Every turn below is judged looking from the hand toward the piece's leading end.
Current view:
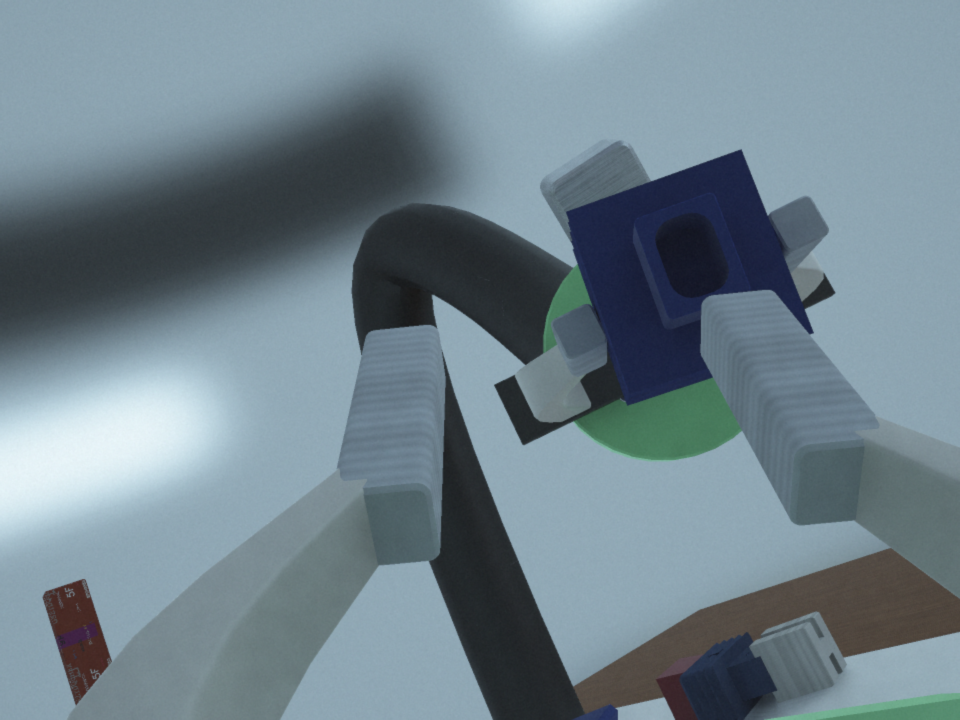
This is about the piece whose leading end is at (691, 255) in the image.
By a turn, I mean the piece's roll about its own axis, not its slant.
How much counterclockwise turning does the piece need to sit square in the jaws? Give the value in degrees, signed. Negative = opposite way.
-7.6
